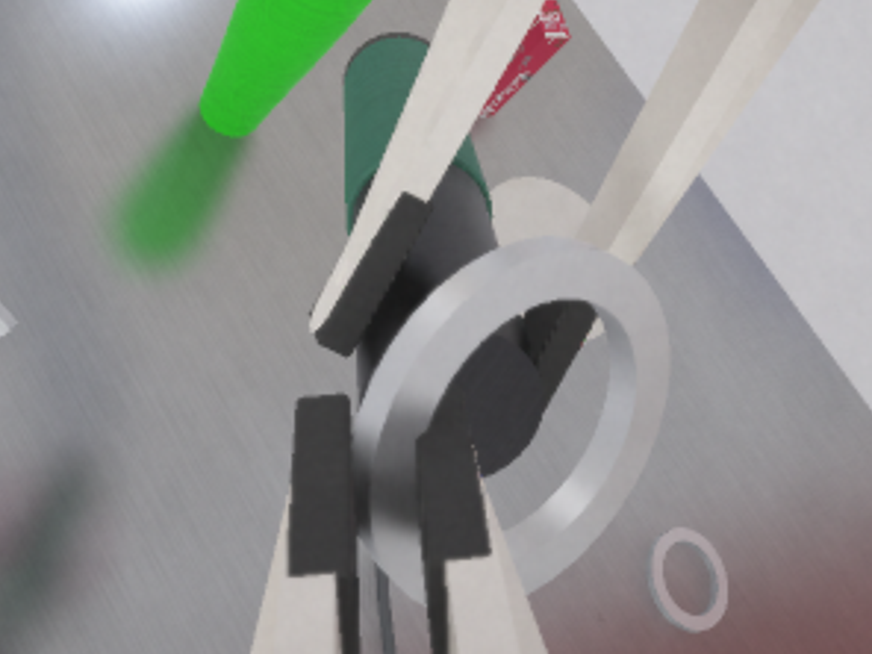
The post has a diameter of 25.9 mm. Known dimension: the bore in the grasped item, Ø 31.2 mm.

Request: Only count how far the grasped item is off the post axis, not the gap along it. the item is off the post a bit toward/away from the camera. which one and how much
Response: toward, 14.2 mm
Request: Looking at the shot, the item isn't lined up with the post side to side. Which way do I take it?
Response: Left
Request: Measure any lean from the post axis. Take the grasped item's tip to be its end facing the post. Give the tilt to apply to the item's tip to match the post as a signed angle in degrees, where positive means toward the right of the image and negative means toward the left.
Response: +29.5°
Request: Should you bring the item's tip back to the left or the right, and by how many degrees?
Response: The right, 29.5°
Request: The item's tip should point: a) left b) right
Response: b
